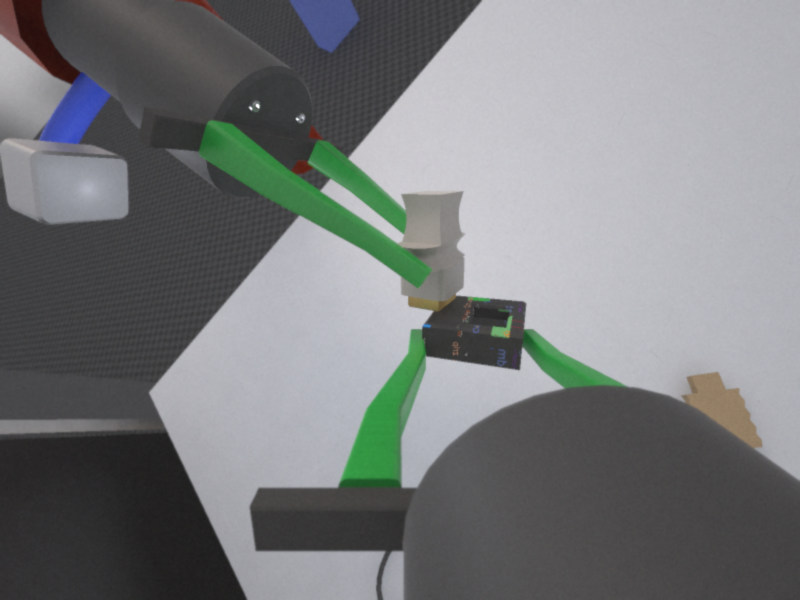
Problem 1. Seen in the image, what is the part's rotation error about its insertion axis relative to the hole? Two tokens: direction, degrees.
clockwise 10

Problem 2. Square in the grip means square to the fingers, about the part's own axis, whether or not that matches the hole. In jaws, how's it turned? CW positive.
+10°

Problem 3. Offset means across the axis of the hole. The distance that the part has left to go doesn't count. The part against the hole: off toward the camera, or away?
away

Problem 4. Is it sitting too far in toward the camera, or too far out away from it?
Too far out away from it

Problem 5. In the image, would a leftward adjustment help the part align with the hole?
No
